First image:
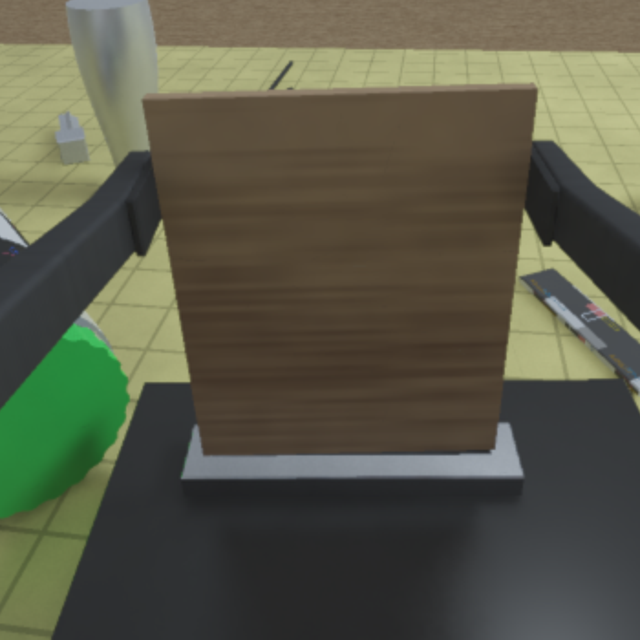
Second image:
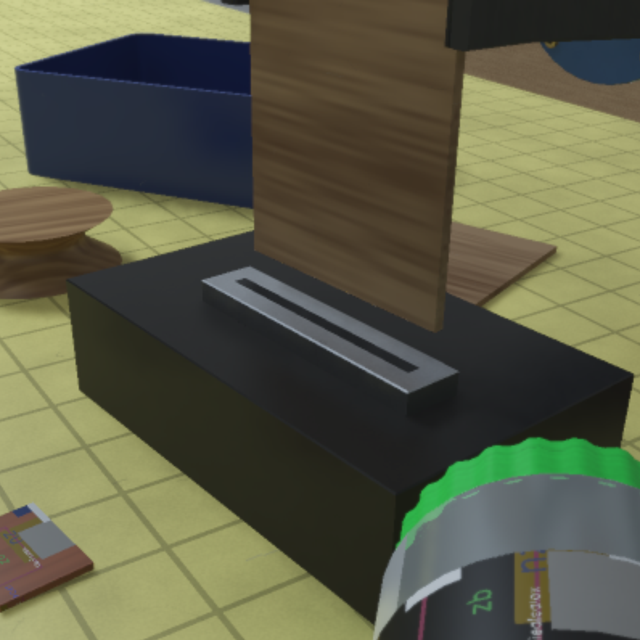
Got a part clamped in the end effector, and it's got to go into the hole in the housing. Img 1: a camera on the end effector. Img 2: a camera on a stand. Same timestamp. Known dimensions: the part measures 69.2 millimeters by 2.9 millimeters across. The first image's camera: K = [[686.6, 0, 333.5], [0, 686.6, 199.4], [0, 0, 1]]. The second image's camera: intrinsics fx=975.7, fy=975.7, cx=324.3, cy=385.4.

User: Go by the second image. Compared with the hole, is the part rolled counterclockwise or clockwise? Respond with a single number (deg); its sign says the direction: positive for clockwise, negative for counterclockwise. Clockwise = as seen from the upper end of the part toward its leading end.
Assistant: -1
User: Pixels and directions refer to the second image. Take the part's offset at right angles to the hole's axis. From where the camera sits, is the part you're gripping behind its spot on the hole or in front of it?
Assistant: Behind
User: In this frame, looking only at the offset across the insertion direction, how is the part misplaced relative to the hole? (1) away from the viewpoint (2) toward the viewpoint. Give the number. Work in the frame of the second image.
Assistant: 1
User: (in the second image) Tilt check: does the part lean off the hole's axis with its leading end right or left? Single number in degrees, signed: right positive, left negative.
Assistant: 0
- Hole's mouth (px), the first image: (350, 449)
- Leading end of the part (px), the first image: (348, 448)
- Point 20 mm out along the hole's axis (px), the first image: (349, 390)
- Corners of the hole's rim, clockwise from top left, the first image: (214, 443), (489, 442), (491, 454), (211, 456)
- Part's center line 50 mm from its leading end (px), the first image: (344, 276)
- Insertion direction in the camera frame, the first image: [0.03, 0.88, 0.48]
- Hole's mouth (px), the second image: (318, 320)
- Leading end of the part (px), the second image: (340, 286)
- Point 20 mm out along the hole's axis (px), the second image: (320, 248)
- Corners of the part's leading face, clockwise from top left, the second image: (254, 250), (262, 248), (442, 329), (434, 333)
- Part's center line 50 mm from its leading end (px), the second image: (345, 90)
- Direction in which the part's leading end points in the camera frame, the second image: [-0.02, 0.87, 0.49]
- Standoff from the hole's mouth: 0.80 cm
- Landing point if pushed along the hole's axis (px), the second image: (339, 314)
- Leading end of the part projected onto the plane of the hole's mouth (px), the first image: (349, 471)
